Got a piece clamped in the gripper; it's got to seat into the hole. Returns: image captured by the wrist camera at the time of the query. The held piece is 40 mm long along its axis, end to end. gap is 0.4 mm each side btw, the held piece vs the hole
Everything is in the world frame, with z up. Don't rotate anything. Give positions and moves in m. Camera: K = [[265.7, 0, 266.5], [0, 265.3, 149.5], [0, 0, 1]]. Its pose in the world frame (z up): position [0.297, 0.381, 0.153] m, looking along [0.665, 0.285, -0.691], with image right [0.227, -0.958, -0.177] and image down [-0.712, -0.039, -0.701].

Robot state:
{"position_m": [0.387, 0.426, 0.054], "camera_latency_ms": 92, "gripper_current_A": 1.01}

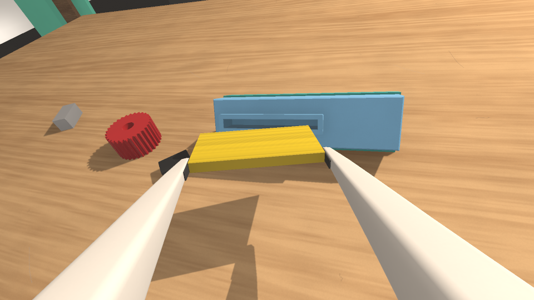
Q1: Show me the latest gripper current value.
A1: 1.01 A

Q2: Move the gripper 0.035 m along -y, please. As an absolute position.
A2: [0.387, 0.391, 0.054]

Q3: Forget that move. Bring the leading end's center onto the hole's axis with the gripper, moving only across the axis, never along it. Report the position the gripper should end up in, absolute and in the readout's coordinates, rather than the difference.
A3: [0.388, 0.424, 0.056]
